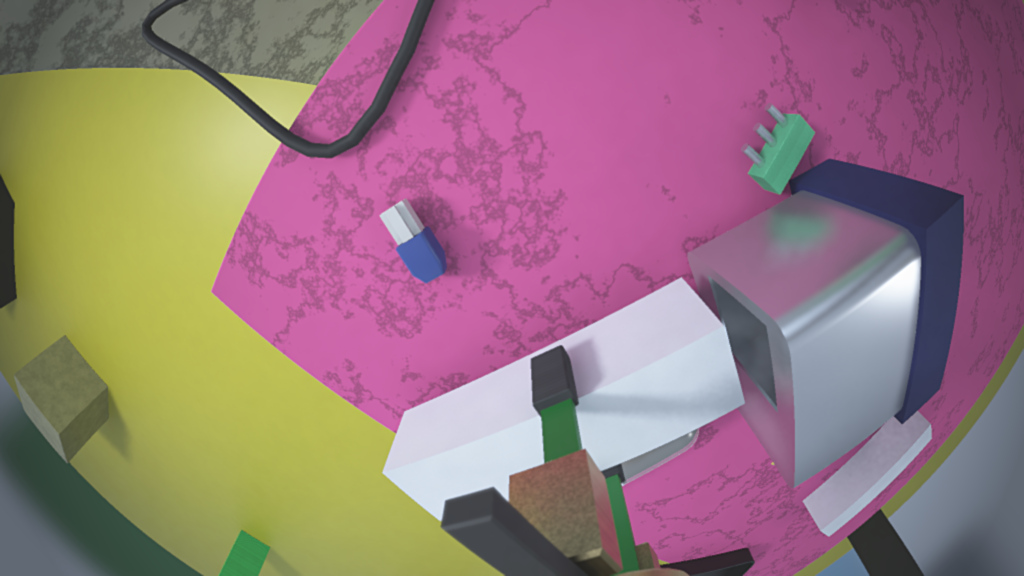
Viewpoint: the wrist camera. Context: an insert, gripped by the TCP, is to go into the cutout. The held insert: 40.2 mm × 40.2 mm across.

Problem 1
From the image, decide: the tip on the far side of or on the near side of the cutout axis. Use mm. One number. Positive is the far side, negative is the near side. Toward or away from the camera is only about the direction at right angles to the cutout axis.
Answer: -2
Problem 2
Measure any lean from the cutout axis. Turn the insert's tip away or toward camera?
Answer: away
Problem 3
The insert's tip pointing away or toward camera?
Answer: toward
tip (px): (714, 338)
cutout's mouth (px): (744, 342)
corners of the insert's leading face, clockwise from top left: (681, 277), (723, 325), (745, 403), (707, 347)
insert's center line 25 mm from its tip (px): (658, 367)
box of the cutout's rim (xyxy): [709, 277, 776, 409]
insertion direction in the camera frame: [0.88, -0.45, -0.18]
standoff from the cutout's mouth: 11 mm
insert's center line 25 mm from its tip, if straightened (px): (658, 367)
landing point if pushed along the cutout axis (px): (737, 325)
